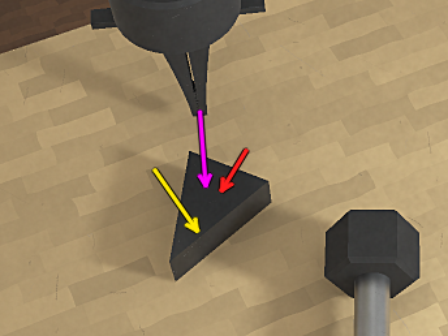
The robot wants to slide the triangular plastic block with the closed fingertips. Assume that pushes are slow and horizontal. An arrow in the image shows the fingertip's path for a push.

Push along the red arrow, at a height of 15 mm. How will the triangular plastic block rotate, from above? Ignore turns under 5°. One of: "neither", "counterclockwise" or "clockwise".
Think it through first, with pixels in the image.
The push goes from (246, 150) to (221, 190).
In the image, it goes mostly down.
The center of mass is at (212, 207).
The push's line passes through the center of mass.
Pushing down, through the center of mass, slides it with almost no turn.
Answer: neither
